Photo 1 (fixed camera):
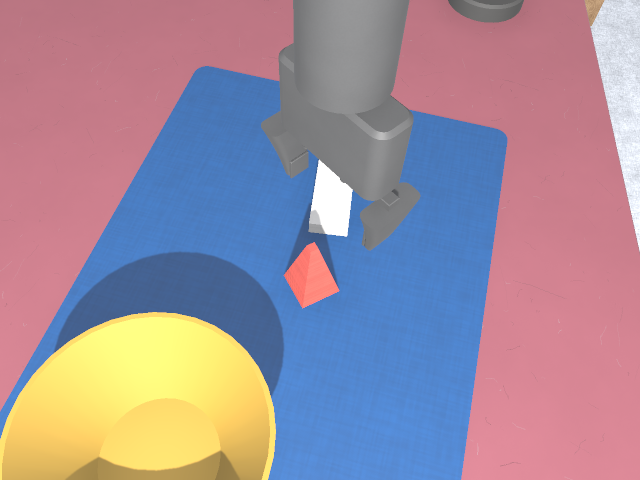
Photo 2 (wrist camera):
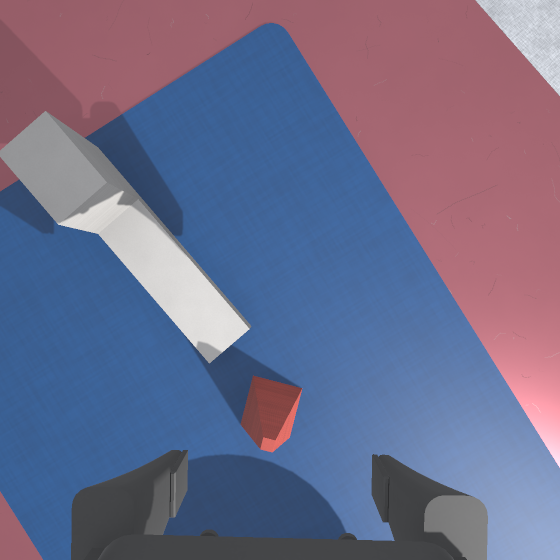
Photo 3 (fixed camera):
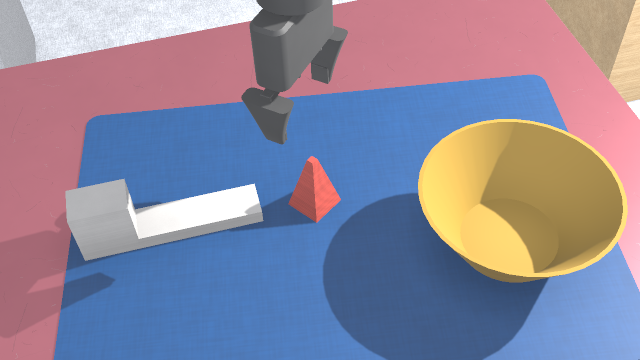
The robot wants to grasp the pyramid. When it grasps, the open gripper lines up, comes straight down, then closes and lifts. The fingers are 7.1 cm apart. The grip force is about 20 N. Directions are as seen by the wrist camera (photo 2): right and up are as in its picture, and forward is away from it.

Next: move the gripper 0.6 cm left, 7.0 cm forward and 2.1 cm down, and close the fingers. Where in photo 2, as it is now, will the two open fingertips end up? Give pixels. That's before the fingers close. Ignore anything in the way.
(207, 445) and (330, 447)

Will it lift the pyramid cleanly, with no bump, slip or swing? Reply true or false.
true

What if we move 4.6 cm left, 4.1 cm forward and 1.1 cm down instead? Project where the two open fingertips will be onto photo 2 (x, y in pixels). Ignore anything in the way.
(116, 449) and (258, 452)

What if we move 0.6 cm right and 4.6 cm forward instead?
(221, 423) and (360, 427)
